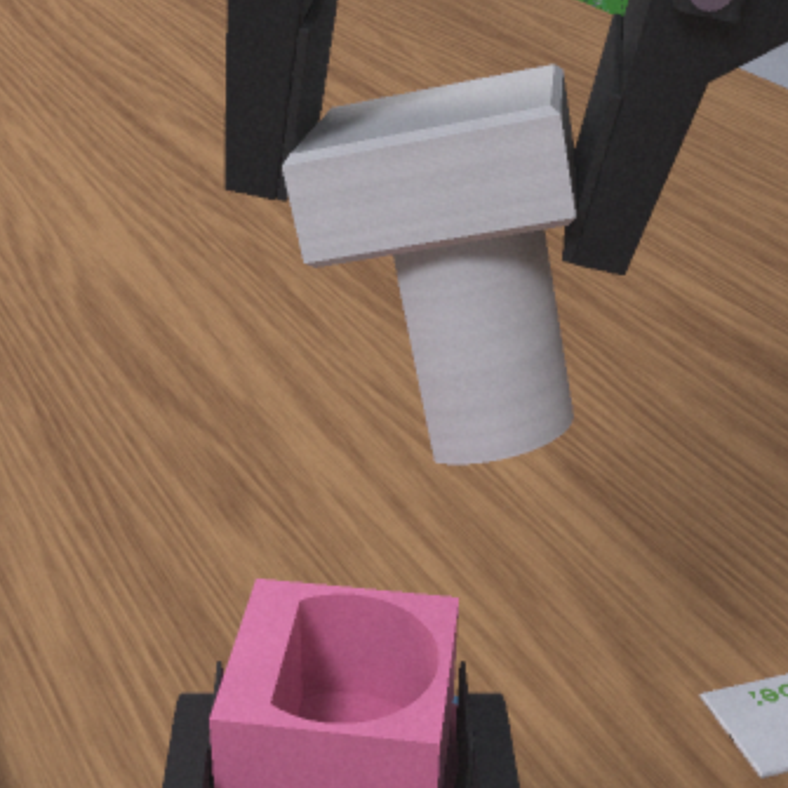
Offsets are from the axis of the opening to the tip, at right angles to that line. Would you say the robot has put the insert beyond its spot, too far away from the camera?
Yes
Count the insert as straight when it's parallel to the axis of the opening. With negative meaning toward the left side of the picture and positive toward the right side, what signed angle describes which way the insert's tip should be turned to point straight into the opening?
-12.6°
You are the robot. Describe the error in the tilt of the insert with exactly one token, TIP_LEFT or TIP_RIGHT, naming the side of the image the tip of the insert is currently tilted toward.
TIP_RIGHT
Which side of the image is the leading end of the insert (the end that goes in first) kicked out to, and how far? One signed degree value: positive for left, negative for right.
-12.6°
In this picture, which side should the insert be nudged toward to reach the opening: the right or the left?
It should be nudged toward the left.
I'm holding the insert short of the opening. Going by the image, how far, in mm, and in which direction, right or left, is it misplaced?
17.5 mm, right
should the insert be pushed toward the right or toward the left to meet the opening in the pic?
toward the left
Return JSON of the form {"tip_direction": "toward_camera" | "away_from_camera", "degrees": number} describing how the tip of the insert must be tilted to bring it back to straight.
{"tip_direction": "away_from_camera", "degrees": 9.6}
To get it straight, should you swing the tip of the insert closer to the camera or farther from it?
farther
